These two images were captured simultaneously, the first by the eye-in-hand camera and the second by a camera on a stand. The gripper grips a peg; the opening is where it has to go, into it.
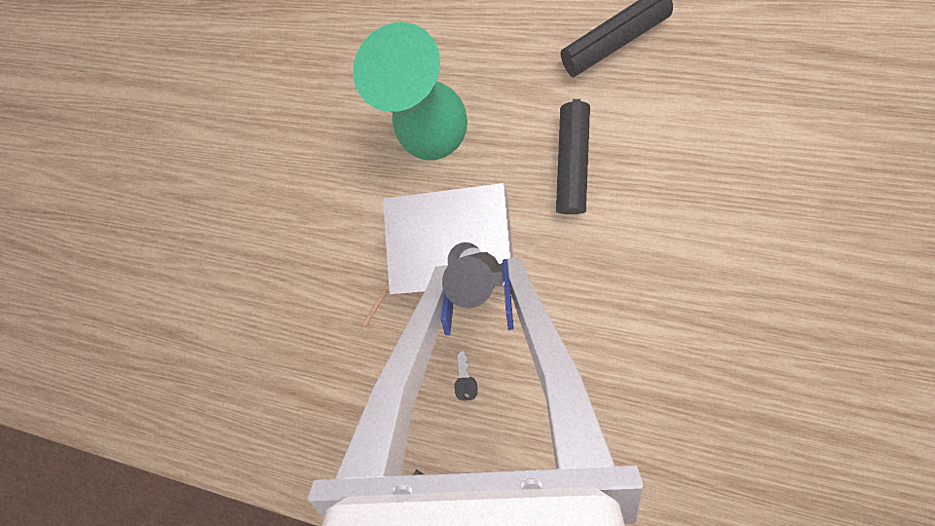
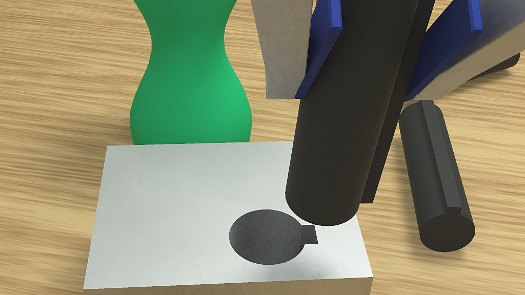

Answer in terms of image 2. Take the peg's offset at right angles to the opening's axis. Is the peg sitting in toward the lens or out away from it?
in
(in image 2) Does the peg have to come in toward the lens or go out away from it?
out
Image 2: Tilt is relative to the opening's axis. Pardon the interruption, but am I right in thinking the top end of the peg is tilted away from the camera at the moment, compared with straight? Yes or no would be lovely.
No
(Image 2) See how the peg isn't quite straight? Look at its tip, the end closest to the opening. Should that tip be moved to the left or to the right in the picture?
Right
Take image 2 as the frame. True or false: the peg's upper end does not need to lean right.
true
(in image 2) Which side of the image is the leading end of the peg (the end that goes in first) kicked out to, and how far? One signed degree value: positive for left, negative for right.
4°
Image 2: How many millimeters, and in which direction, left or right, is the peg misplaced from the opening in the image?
16.0 mm, right
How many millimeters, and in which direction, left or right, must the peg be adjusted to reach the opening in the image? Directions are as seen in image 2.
16.0 mm, left
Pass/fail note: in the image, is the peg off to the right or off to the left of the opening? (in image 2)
Off to the right
